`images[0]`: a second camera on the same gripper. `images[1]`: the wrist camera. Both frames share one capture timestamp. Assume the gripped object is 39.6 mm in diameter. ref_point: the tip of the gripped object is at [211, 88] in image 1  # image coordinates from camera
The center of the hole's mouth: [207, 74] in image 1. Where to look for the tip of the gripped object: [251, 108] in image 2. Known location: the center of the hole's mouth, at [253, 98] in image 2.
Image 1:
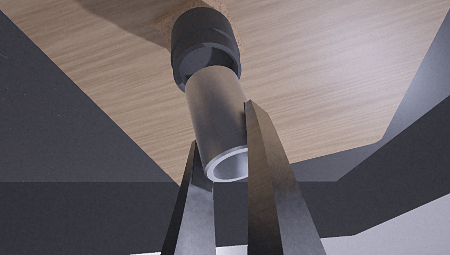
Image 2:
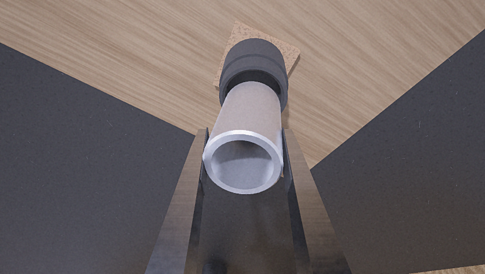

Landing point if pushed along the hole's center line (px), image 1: [209, 74]

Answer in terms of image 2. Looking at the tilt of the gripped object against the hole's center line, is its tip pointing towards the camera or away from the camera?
Away

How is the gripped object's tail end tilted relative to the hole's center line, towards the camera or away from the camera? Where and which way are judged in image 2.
Towards
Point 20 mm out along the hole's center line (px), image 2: [252, 113]

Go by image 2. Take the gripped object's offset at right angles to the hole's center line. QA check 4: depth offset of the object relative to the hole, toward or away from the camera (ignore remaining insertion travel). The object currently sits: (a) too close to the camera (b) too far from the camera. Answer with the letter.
a

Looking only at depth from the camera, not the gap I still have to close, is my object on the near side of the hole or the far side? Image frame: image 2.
It's on the near side.

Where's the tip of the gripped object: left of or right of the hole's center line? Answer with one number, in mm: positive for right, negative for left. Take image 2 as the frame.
-0.6
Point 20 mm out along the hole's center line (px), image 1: [210, 91]
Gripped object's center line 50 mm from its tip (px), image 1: [231, 145]
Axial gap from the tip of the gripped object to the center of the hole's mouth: 16.0 mm

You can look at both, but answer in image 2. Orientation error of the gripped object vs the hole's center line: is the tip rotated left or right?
Right
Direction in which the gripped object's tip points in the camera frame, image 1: [-0.27, -0.77, 0.58]
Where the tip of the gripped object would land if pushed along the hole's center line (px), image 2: [252, 96]
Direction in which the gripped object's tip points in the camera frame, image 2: [0.12, -0.53, 0.84]
